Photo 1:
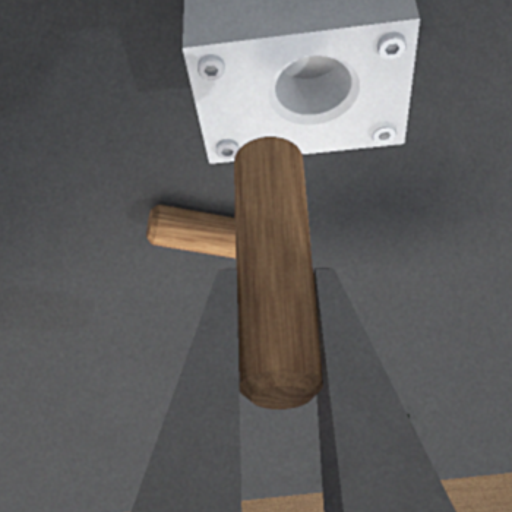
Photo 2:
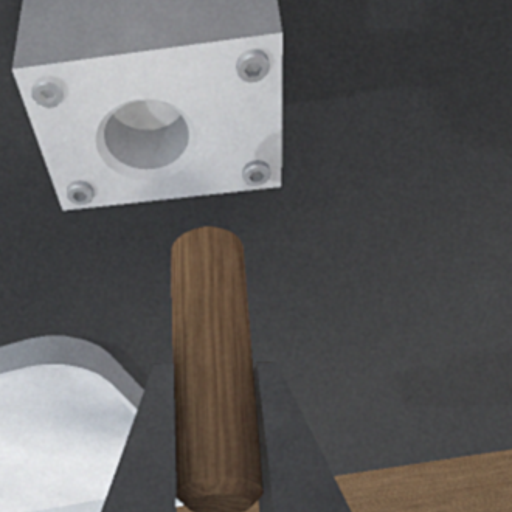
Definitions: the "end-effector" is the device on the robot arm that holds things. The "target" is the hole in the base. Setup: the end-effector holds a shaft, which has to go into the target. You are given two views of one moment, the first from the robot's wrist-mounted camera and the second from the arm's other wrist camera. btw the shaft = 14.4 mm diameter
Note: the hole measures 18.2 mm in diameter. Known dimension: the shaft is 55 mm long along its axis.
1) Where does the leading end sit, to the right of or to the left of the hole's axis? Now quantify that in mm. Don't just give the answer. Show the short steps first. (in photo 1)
Leading end at (267, 153), hole at (313, 91)
Gap along the axis ≈ 23.9 mm
Pushed straight in, it lands at (263, 75)
Its miss has a component of 48.6 px left
Scale that way ≈ 4.33 px/mm
Offset = 48.6 / 4.33 = 11.2 mm
Answer: 11.2 mm left
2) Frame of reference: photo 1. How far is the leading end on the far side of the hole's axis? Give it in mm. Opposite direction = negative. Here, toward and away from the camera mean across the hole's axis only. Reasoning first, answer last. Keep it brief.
Photo 1: leading end at (267, 153), hole at (313, 91)
Photo 2: leading end at (206, 244), hole at (146, 142)
Let g be the gap along the axis, d the offset away from photo 1's camera, and s the offset to the right in photo 1
s ≈ -11.2 mm
In photo 1 it looks 11.0 mm out along the axis: 0.68 g + 0.73 d + 0.04 s = 11.0
In photo 2 it looks 19.3 mm out along the axis: 0.65 g - 0.75 d + 0.12 s = 19.3
Solving: g = 24.0 mm, d = -6.7 mm
Answer: -6.7
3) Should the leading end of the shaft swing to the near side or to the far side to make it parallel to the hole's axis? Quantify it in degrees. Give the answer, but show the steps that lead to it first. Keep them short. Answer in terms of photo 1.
Leading end at (267, 153)
50 mm back along its center line: (279, 369)
If it were straight, that would be at (279, 370)
The difference has a component of 0.7 px to the near side
At about 2.4 px/mm, that's 0.7 / 2.4 = 0.3 mm
Its rear end leans asin(0.3 / 50) = 0° that way
Answer: 0°
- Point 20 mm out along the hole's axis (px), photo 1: (320, 155)
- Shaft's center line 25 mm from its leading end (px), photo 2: (211, 349)
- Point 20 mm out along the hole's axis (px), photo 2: (146, 212)
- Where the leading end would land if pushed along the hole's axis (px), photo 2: (202, 160)
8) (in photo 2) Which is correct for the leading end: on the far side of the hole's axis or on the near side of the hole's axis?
Far side
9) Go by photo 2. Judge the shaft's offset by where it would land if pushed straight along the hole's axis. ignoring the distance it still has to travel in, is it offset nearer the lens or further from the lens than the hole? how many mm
further from the lens, 5.6 mm
